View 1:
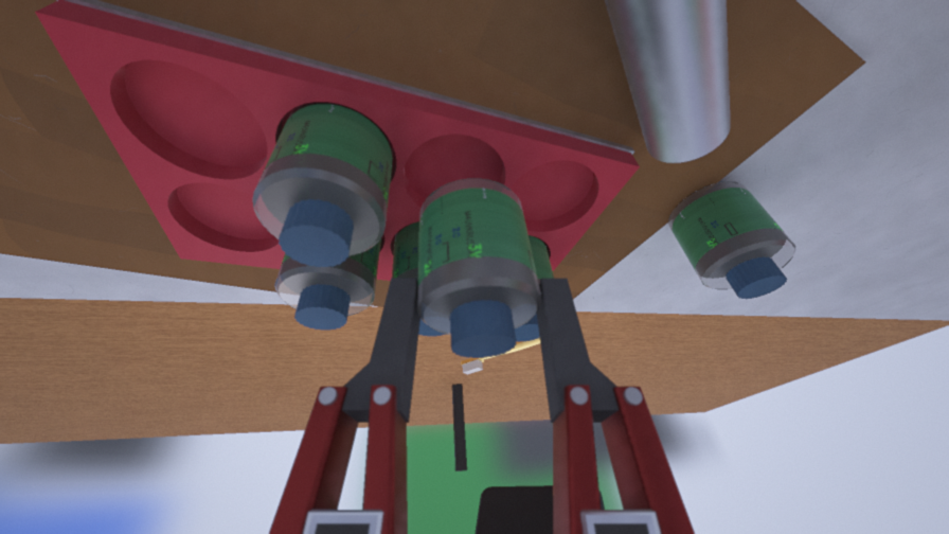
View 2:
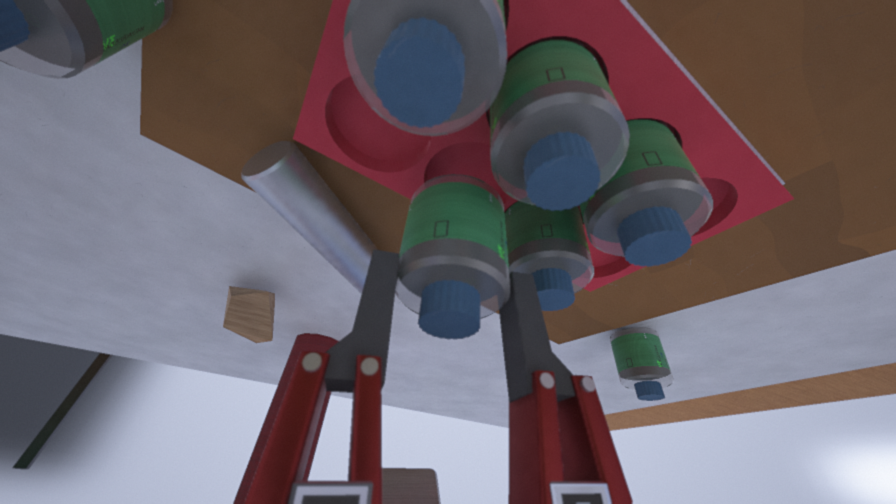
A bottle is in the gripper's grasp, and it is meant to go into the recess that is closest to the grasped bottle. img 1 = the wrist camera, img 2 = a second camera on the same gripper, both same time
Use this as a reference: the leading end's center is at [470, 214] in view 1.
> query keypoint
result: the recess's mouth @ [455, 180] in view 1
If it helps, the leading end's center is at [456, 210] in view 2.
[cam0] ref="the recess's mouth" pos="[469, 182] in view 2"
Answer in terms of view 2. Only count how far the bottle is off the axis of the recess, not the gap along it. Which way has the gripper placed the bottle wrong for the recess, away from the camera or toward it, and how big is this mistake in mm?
Toward the camera, 1.9 mm.
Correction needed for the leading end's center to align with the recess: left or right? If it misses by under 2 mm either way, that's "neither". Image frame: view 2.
right
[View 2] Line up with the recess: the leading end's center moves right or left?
right
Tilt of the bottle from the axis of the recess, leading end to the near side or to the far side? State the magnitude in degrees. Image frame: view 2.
far side, 3°
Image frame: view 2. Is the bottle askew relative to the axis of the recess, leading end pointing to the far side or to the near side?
far side
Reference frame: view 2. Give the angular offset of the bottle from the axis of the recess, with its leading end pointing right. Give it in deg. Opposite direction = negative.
-1
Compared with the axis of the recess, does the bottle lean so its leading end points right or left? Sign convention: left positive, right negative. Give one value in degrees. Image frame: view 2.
1
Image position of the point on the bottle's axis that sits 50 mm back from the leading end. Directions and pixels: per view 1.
[481, 318]
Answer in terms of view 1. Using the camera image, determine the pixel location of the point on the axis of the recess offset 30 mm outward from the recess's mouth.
[458, 226]
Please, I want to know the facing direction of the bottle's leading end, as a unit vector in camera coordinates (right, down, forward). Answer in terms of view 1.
[-0.08, -0.83, 0.56]
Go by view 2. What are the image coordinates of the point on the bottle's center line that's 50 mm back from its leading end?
[450, 300]
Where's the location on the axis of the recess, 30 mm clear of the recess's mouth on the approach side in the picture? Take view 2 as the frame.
[467, 224]
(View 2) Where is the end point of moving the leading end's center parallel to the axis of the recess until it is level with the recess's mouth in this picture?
[459, 179]
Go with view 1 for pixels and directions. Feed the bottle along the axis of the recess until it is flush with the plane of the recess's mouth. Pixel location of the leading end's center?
[467, 180]
